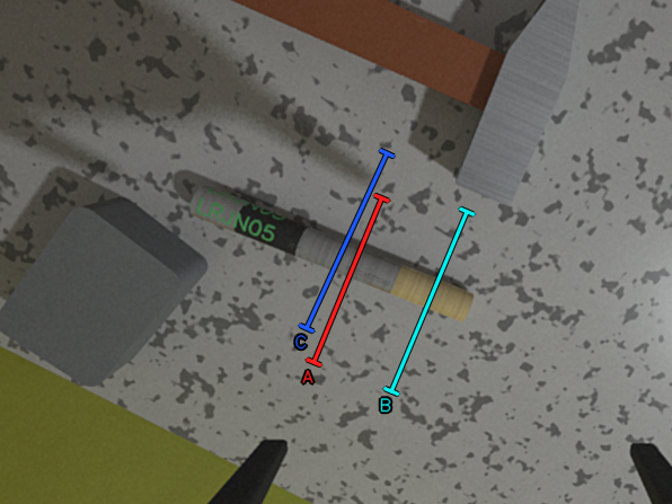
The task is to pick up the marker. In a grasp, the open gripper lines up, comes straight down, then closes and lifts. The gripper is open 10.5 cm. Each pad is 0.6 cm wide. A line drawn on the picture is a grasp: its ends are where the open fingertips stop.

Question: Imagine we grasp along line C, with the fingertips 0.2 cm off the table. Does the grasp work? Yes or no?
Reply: Yes
